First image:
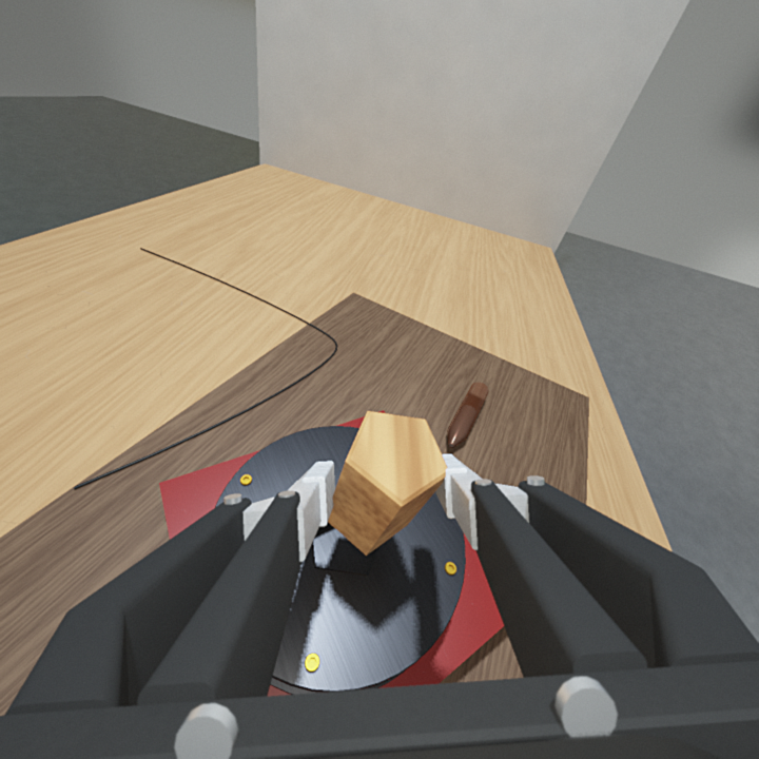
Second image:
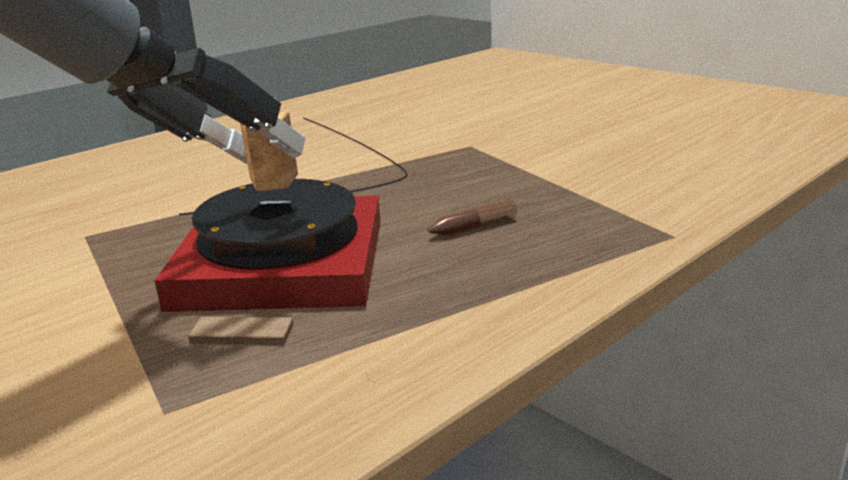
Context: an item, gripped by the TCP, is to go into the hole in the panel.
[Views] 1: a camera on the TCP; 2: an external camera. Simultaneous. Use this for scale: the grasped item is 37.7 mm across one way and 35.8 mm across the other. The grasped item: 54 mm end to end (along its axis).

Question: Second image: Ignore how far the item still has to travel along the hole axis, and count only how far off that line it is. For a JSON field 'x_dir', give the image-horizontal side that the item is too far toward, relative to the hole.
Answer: right

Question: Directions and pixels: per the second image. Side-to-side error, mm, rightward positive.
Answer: 5.0 mm

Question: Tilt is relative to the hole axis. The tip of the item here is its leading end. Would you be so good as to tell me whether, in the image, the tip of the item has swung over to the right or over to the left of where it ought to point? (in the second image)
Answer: It has swung 2° over to the right.

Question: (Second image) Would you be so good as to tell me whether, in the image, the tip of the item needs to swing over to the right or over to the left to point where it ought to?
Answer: It needs to swing 2° over to the left.

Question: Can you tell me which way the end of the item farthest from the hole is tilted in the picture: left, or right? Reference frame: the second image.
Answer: Left

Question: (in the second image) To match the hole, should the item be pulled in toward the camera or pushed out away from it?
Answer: Pushed out

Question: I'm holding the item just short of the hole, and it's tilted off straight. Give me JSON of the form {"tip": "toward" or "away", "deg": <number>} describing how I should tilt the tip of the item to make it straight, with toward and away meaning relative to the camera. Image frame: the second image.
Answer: {"tip": "toward", "deg": 6}
